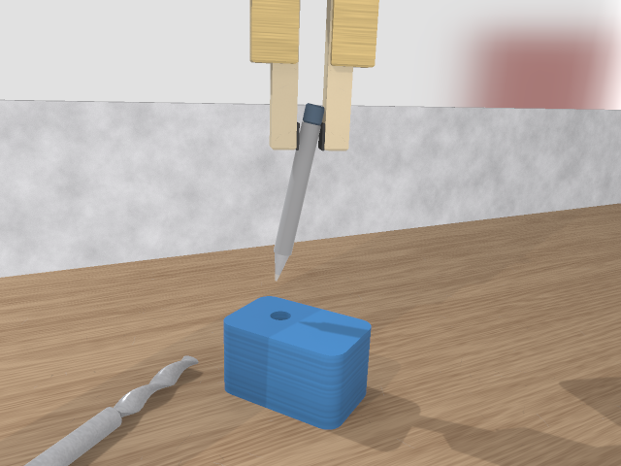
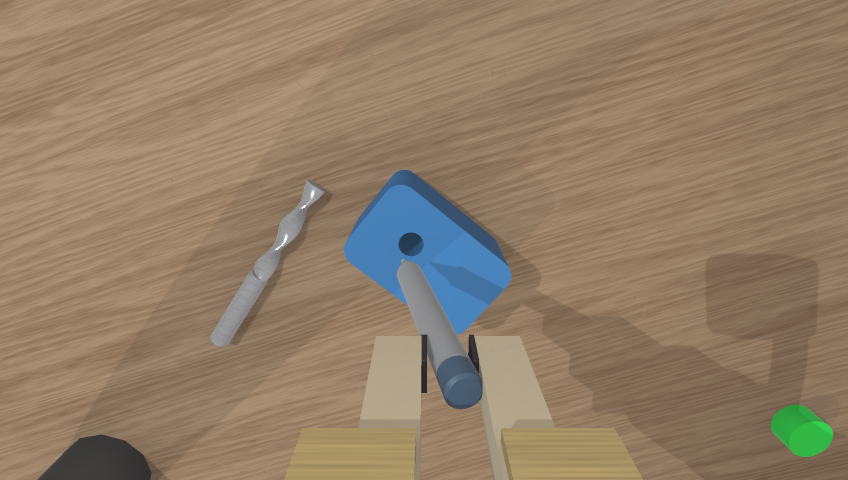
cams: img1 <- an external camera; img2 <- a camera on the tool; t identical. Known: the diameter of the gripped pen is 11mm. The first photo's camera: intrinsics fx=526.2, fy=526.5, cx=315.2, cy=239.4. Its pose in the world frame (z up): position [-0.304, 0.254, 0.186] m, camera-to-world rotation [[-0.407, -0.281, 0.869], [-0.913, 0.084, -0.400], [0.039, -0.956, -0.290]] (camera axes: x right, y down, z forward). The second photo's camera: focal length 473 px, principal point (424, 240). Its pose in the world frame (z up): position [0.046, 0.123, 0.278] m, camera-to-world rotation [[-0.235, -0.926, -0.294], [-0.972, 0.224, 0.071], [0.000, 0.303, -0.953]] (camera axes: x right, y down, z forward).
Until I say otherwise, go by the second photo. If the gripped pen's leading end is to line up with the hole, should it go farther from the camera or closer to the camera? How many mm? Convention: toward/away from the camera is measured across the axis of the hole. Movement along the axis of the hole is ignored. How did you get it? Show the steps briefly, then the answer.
The second photo: leading end at (402, 260), hole at (411, 244)
The first photo: leading end at (276, 280), hole at (280, 315)
Let g be the gap along the axis, d the offset away from the second photo's camera, and s the offset to the right in the second photo
s ≈ -3.2 mm
In the second photo it looks 7.6 mm out along the axis: 0.31 g + 0.95 d + 0.02 s = 7.6
In the first photo it looks 20.9 mm out along the axis: 0.91 g - 0.43 d + 0.01 s = 20.9
Solving: g = 23.2 mm, d = 0.5 mm
Answer: closer, 0.5 mm
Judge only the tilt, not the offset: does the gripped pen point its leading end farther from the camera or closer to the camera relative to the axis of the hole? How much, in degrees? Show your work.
Leading end at (402, 260)
50 mm back along its center line: (423, 304)
If it were straight, that would be at (397, 306)
The difference has a component of 3.9 px closer to the camera
At about 2.48 px/mm, that's 3.9 / 2.48 = 1.6 mm
Its back end leans asin(1.6 / 50) = 2° that way, so its leading end points farther from the camera
Answer: farther, 2°
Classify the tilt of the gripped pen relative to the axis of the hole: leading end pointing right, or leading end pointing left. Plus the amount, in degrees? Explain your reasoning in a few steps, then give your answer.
Leading end at (402, 260)
50 mm back along its center line: (423, 304)
If it were straight, that would be at (397, 306)
The difference has a component of 26.1 px right
At about 2.72 px/mm, that's 26.1 / 2.72 = 9.6 mm
Its back end leans asin(9.6 / 50) = 11° that way, so its leading end points left
Answer: left, 11°
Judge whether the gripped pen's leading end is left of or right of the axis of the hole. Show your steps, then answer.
Leading end at (402, 260), hole at (411, 244)
Gap along the axis ≈ 23.3 mm
Pushed straight in, it lands at (404, 244)
Its miss has a component of 6.1 px left
Scale that way ≈ 1.94 px/mm
Offset = 6.1 / 1.94 = 3.1 mm
Answer: left
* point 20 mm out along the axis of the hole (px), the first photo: (281, 285)
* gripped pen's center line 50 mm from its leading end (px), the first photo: (294, 200)
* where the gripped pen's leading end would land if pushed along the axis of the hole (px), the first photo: (275, 315)
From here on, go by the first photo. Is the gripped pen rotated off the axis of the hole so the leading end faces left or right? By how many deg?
left, 11°
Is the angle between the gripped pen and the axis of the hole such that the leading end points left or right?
left
